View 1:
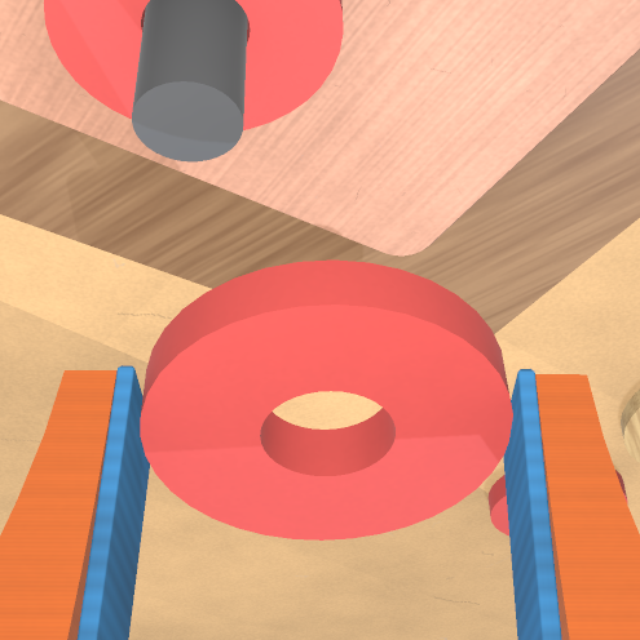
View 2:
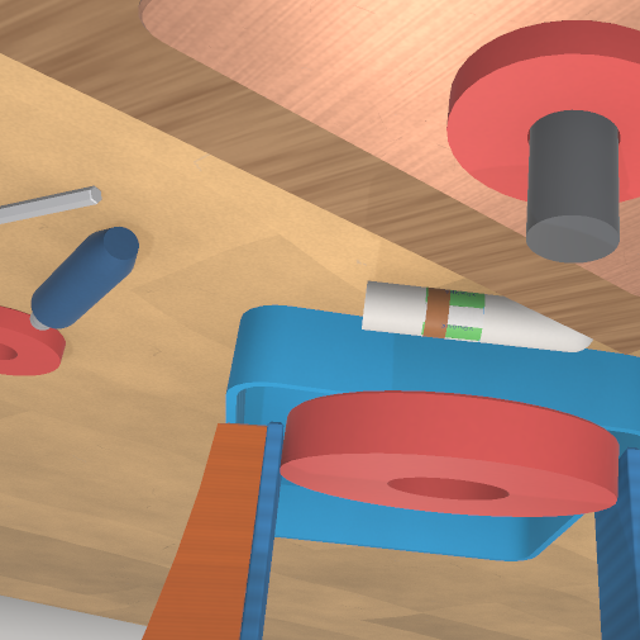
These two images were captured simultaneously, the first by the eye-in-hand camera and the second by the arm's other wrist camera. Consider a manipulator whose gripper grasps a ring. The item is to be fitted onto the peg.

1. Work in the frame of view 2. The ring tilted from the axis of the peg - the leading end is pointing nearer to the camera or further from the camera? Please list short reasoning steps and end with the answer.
If it were straight, the ring would be seen about 70° from end-on
It's seen about 78° from end-on
Its back end leans 78 - 70 = 8° further from the camera, so its leading end points nearer to the camera
Answer: Nearer
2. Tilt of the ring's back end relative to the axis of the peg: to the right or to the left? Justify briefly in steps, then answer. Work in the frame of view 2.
Leading end at (453,433)
10 mm back along its center line: (443,536)
If it were straight, that would be at (446,533)
The difference has a component of 3.1 px to the left
At about 10.35 px/mm, that's 3.1 / 10.35 = 0.3 mm
Its back end leans asin(0.3 / 10) = 2° that way, so its leading end points to the right
Answer: Left
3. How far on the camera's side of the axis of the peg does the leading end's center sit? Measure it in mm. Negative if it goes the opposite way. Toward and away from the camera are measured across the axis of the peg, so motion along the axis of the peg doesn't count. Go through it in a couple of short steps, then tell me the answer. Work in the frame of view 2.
View 2: leading end at (453,433), peg at (572,240)
View 1: leading end at (326,388), peg at (187,123)
Let g be the gap along the axis, d the offset away from view 2's camera, and s the offset to the right in view 2
s ≈ -12.3 mm
In view 2 it looks 19.6 mm out along the axis: 0.86 g + 0.51 d + 0.03 s = 19.6
In view 1 it looks 23.2 mm out along the axis: 0.69 g - 0.68 d + 0.24 s = 23.2
Solving: g = 28.7 mm, d = -9.3 mm
Answer: +9.3
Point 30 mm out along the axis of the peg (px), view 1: (168,362)
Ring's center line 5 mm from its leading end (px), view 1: (328,430)
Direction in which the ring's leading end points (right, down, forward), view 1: [-0.05, -0.68, 0.73]
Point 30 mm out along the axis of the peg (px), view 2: (569,480)
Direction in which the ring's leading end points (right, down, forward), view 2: [0.08, -0.92, 0.39]
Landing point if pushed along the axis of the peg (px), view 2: (470,195)
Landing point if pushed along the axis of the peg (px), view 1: (321,166)
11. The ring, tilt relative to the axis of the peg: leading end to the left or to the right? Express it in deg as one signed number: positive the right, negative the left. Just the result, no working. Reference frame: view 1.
0
